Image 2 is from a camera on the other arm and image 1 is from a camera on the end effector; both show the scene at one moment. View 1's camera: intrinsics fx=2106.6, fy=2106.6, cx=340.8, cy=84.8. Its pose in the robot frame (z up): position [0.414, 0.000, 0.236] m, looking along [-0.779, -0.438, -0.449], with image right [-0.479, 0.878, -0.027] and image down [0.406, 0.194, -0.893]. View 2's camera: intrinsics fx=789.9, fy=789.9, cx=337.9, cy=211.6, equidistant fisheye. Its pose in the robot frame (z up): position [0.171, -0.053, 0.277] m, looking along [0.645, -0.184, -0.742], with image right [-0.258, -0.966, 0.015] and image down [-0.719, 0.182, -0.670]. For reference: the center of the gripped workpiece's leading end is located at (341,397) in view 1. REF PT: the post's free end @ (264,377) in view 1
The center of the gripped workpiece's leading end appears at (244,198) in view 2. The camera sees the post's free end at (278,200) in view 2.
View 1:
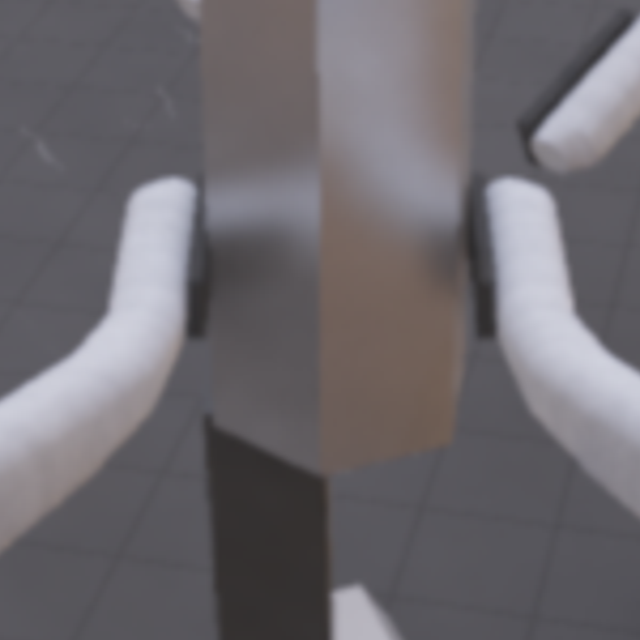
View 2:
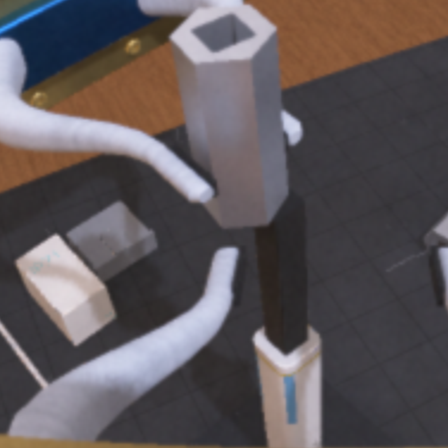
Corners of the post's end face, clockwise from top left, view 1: (208,345), (324,342), (324,411), (201,414)
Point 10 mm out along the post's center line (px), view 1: (258,270)
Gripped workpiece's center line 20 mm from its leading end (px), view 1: (341,169)
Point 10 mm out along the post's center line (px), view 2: (276,170)
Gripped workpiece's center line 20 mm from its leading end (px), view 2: (236,136)
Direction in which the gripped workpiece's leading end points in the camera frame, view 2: [0.00, 0.66, 0.75]
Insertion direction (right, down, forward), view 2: [-0.02, 0.67, 0.74]
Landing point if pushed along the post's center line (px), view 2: (244,202)
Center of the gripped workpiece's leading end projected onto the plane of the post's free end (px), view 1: (341,412)

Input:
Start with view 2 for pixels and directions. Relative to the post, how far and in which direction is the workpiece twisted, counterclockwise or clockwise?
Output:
It's twisted 8.0° clockwise.

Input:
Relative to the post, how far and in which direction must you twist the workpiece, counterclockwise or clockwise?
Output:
Twist it 8.0° counterclockwise.

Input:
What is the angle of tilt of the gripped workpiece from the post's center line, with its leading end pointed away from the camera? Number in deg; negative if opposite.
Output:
1.0
